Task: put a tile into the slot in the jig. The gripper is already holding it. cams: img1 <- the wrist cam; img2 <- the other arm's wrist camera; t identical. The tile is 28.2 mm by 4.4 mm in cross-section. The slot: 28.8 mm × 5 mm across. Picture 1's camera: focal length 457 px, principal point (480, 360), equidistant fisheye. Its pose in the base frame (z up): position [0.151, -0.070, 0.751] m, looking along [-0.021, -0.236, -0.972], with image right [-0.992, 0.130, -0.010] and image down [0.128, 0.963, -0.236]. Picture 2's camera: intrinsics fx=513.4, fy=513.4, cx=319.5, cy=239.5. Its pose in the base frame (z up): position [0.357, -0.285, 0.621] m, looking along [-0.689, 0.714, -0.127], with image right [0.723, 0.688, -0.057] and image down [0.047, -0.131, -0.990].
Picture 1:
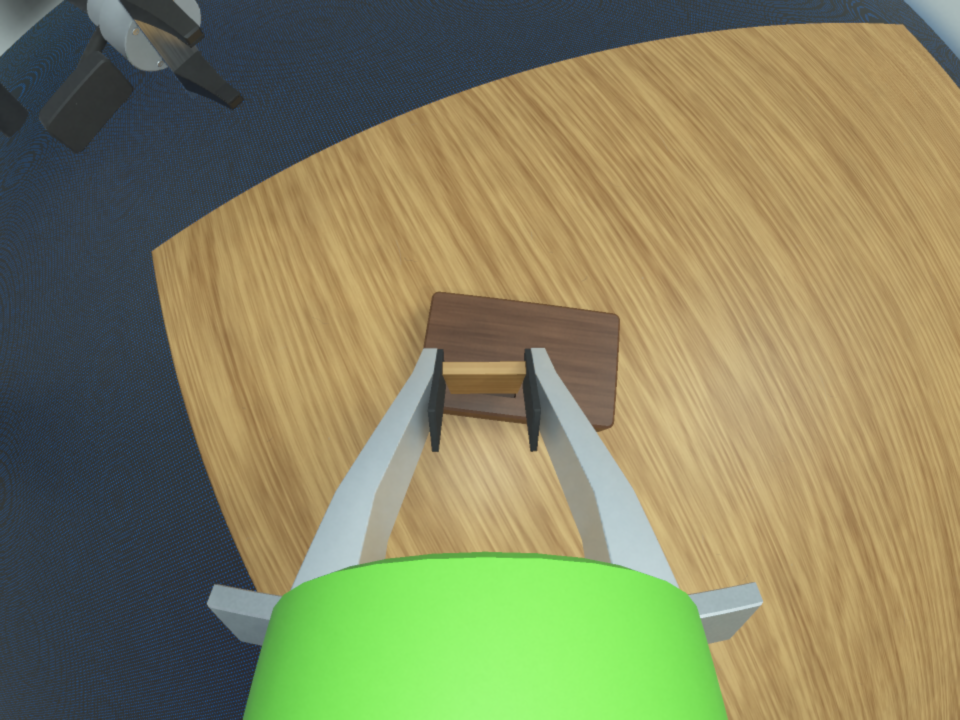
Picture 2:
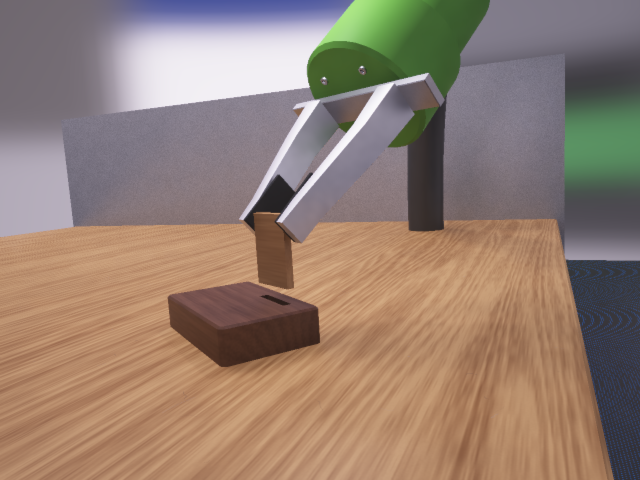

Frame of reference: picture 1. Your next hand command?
Roll the tile 7.5° clockwise, as seen from its upper end. Move the tile 1.4 mm up in the image. Then push it straight in.
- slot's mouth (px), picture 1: (483, 388)
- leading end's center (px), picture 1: (484, 388)
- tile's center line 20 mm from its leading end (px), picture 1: (484, 379)
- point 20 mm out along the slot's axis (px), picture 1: (483, 379)
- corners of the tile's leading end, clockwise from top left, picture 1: (450, 383), (517, 383), (517, 393), (450, 393)
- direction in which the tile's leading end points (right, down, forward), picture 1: [0.01, 0.24, 0.97]
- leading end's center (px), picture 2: (275, 285)
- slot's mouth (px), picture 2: (274, 299)
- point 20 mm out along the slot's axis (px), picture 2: (272, 264)
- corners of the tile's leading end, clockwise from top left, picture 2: (258, 282), (265, 281), (294, 288), (287, 289)
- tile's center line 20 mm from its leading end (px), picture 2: (273, 249)
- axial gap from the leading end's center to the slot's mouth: 7.9 mm
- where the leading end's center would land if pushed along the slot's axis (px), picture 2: (276, 299)
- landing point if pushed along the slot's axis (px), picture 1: (484, 391)
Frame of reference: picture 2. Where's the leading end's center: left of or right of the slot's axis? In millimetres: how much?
right, 1.0 mm
